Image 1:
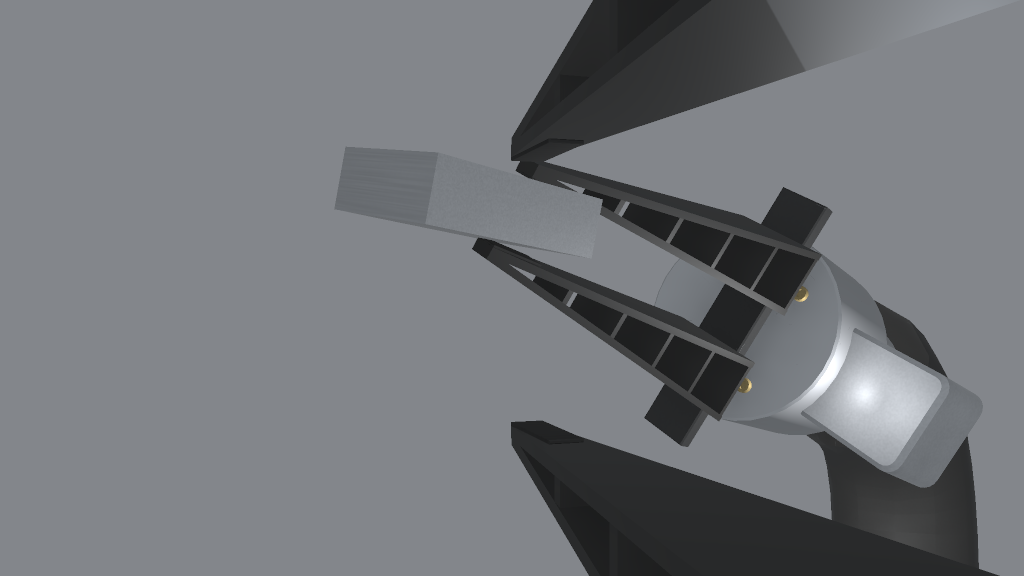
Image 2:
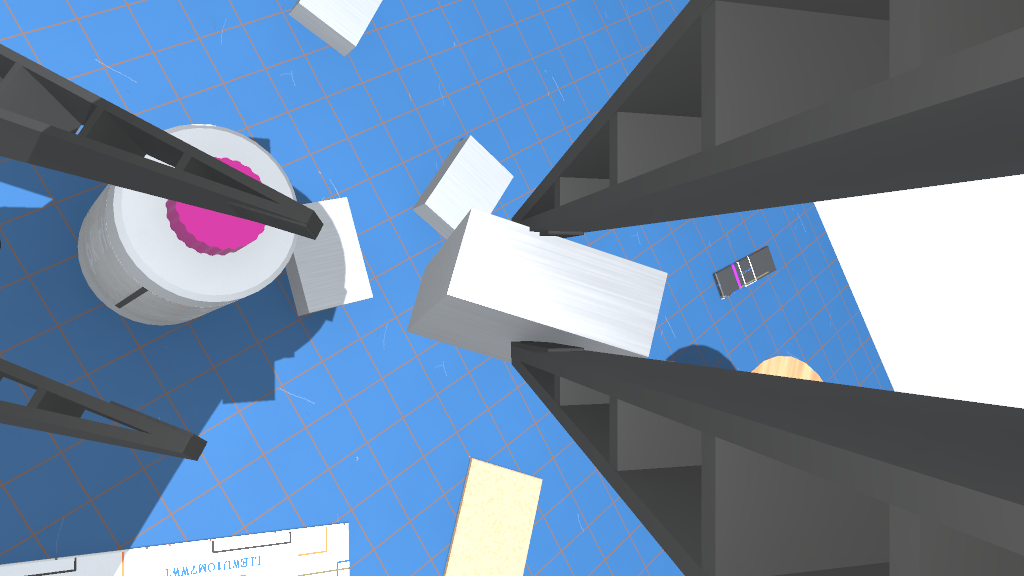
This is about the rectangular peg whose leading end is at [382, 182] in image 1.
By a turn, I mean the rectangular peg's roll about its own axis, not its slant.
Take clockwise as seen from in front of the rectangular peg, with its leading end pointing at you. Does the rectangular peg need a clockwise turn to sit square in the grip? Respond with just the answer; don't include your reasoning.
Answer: Yes
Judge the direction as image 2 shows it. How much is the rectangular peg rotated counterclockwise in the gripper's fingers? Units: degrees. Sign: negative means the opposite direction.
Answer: -17
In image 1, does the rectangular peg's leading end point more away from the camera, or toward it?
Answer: Toward
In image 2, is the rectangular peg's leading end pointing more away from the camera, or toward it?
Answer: Away
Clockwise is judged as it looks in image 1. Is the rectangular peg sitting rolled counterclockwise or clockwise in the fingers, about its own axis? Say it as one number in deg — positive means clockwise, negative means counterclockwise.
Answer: -17
